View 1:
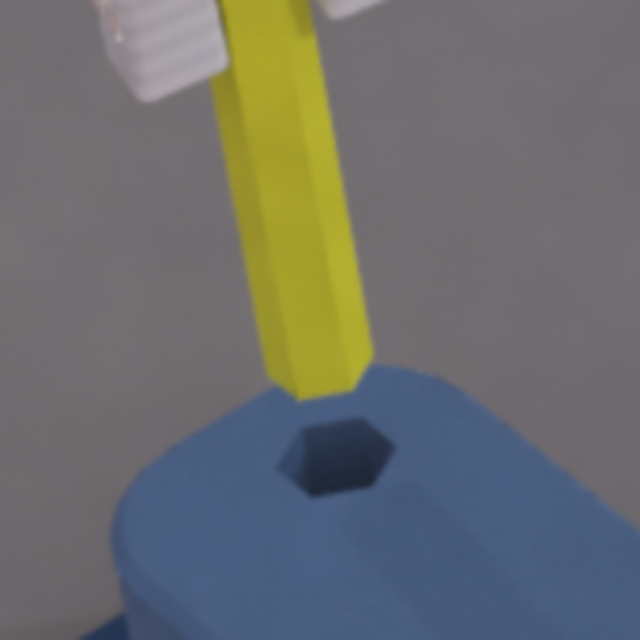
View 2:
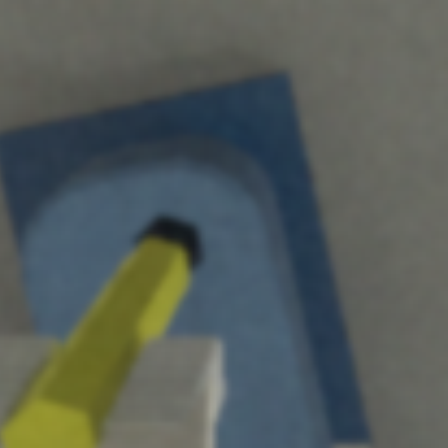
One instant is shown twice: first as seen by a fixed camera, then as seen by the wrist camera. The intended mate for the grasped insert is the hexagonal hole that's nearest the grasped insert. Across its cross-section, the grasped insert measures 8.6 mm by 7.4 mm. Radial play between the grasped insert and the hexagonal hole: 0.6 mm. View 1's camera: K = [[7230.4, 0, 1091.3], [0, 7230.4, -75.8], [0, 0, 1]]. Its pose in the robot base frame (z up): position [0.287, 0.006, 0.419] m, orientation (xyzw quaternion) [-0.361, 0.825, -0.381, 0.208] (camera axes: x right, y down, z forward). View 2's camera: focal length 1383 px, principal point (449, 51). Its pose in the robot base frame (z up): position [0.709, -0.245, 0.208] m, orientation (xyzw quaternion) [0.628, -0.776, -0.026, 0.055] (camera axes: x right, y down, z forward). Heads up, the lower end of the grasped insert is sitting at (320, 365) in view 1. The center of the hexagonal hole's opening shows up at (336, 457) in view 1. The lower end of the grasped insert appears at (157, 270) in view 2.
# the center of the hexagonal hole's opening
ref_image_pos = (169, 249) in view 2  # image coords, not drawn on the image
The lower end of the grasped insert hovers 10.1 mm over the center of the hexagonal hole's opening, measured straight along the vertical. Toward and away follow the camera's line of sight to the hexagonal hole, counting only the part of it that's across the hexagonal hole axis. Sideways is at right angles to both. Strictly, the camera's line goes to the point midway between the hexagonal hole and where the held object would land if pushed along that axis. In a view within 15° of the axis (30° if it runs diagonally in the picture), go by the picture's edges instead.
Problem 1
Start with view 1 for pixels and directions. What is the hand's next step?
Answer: It's lined up and straight, so push it straight in.
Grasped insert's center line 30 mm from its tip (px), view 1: (265, 76)
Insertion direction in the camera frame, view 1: [0.07, 0.78, 0.62]
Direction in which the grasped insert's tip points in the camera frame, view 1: [0.07, 0.78, 0.62]
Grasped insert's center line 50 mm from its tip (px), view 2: (69, 413)
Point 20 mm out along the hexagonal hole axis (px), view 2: (144, 291)
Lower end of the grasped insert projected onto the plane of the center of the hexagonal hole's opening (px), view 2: (169, 250)
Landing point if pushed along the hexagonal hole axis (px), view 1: (337, 457)
